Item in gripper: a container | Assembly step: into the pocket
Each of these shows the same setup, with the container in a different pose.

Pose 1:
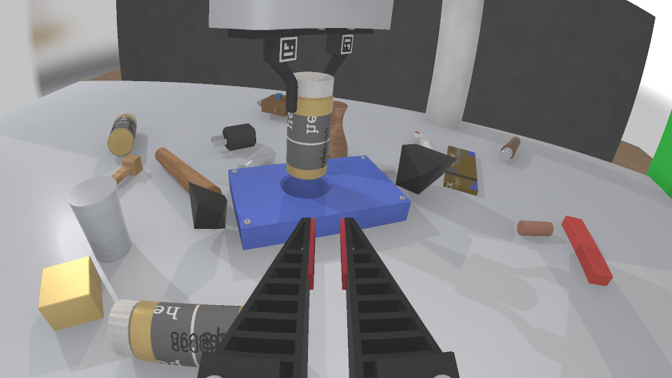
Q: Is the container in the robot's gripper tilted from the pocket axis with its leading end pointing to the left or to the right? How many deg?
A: 0°
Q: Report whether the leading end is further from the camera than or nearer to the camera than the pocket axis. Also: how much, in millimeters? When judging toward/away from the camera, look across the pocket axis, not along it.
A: 0.0 mm
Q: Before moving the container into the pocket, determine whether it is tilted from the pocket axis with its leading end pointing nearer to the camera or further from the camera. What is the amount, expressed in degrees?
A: 0°
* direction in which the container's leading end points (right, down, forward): [-0.09, 0.84, 0.54]

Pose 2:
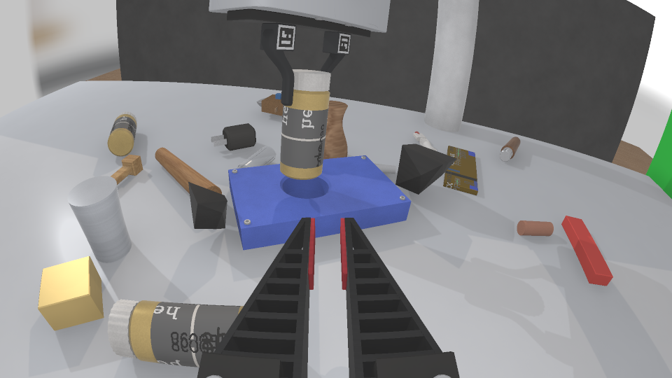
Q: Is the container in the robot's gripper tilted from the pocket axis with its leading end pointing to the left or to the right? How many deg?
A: left, 1°
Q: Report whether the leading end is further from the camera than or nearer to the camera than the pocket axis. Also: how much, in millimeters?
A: nearer, 9.7 mm
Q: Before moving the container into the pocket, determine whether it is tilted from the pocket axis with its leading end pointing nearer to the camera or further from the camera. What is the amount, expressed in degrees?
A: nearer, 7°
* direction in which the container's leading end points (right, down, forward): [-0.11, 0.90, 0.43]

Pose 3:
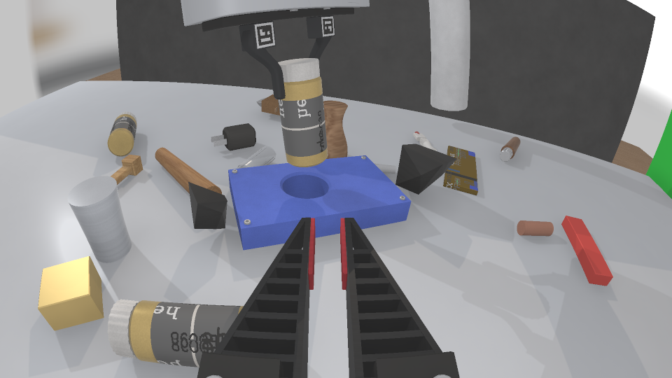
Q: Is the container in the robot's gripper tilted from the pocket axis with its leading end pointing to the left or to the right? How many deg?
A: right, 9°
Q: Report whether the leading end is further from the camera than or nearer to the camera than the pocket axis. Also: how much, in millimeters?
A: nearer, 0.2 mm
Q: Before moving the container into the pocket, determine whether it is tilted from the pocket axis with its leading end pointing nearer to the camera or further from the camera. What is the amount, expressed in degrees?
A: nearer, 2°
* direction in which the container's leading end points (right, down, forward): [0.07, 0.85, 0.52]

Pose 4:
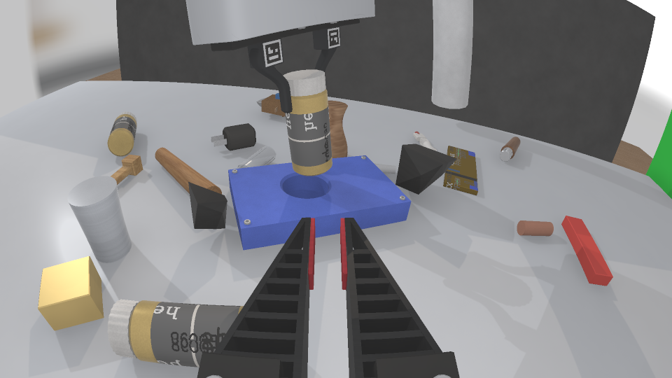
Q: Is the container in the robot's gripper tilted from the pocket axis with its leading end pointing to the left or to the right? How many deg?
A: right, 9°
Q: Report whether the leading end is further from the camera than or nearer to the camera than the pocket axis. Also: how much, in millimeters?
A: further, 5.6 mm
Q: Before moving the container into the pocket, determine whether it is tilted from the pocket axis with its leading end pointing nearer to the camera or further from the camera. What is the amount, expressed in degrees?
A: further, 1°
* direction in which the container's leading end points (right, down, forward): [0.06, 0.82, 0.56]

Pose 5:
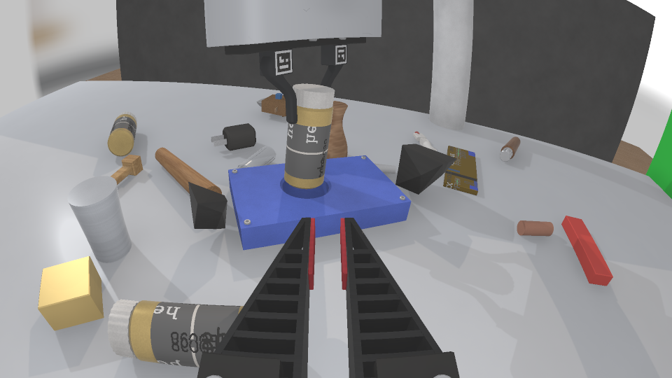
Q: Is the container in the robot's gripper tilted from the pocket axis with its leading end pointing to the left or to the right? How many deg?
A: left, 3°
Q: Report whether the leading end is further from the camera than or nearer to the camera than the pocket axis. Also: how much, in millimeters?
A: further, 1.3 mm
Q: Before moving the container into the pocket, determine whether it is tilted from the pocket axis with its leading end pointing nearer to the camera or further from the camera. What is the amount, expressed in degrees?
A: nearer, 3°
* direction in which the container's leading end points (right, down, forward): [-0.13, 0.86, 0.48]

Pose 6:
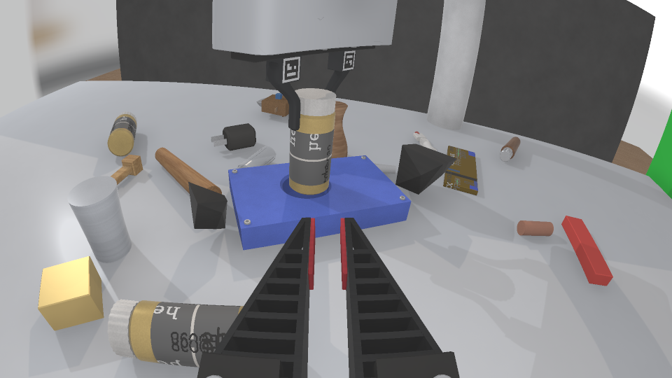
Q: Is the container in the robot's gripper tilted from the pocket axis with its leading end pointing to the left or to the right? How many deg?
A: 0°
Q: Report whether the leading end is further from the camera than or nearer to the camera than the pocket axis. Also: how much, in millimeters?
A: nearer, 1.8 mm
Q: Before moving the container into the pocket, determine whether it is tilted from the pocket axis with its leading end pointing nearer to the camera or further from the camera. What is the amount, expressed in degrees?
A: 0°
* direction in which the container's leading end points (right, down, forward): [-0.09, 0.84, 0.54]

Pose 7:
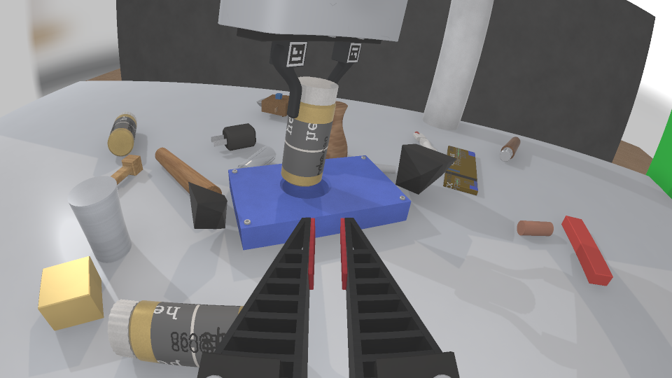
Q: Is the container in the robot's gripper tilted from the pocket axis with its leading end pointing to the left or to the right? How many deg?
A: left, 5°
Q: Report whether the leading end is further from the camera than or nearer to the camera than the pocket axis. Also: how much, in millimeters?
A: nearer, 5.0 mm
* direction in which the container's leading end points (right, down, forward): [-0.18, 0.83, 0.53]

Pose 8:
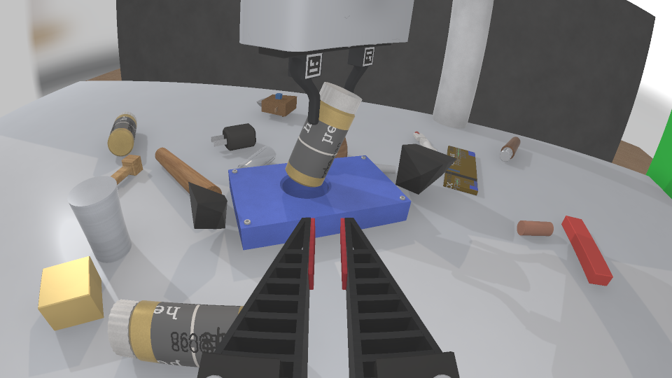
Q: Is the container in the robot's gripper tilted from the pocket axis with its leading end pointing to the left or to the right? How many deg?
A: left, 20°
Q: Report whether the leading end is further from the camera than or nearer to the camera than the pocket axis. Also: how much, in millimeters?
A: 0.0 mm
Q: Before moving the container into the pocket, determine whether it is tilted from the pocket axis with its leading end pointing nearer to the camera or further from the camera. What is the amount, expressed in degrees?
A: nearer, 5°
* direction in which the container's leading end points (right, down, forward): [-0.42, 0.82, 0.40]
